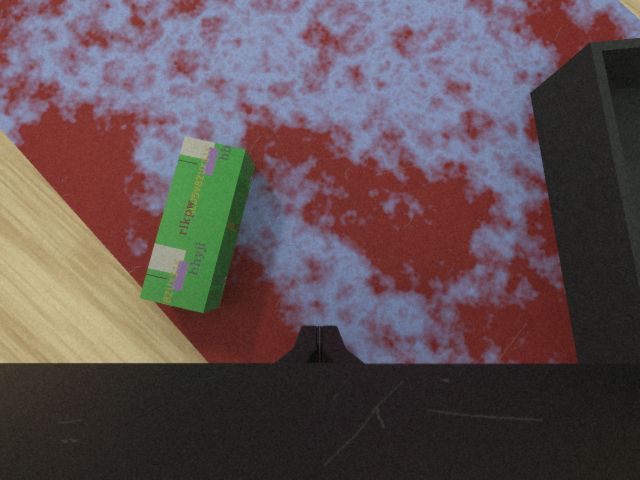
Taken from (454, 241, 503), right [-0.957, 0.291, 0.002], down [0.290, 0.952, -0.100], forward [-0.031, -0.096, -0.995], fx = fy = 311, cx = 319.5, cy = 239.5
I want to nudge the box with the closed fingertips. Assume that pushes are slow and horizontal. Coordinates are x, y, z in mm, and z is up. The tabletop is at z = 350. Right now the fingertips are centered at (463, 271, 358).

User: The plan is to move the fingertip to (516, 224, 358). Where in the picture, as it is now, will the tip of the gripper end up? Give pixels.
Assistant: (178, 275)

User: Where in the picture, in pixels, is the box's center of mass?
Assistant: (202, 225)

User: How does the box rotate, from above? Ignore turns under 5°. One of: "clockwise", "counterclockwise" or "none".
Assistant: clockwise
